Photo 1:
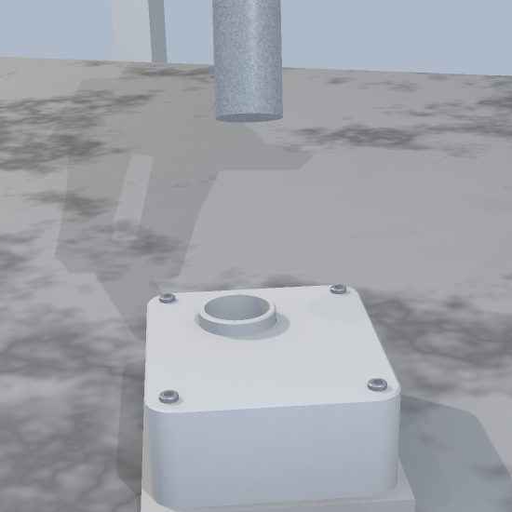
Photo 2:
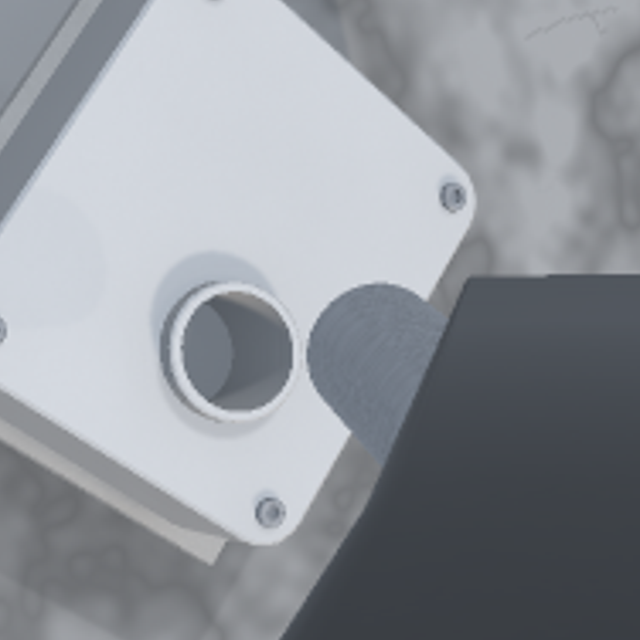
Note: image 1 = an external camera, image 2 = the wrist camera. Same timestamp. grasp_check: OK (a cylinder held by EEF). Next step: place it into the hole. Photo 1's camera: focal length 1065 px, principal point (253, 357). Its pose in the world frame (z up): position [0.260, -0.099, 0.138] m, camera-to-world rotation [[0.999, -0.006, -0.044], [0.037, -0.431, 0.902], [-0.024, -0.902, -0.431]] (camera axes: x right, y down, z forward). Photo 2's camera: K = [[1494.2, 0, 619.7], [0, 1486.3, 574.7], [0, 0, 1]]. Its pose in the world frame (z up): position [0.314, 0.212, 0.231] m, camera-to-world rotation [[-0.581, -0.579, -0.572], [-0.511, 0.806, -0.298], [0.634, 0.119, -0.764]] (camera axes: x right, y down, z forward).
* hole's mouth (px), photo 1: (237, 307)
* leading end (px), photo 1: (249, 117)
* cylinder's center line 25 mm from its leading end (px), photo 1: (246, 10)
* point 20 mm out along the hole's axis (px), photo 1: (234, 232)
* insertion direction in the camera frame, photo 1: [0.02, 0.90, 0.43]
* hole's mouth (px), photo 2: (238, 352)
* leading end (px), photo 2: (377, 353)
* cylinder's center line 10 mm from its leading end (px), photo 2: (403, 378)
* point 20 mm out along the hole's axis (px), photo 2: (306, 352)
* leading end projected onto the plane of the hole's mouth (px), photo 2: (201, 351)
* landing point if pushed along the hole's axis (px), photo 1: (253, 301)
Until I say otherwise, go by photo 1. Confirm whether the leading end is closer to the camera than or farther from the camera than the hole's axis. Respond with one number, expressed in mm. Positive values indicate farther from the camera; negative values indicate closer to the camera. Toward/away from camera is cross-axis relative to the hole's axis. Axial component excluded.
3.3
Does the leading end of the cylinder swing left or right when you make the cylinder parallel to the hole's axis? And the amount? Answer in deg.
0°
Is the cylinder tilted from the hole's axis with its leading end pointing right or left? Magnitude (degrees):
0°
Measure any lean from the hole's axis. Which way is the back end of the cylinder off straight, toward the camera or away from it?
Away from the camera, by 20°.
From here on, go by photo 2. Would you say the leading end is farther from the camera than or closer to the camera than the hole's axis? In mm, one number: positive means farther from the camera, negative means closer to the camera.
-5.5
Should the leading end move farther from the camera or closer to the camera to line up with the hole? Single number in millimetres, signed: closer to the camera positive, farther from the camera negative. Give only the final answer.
-5.5
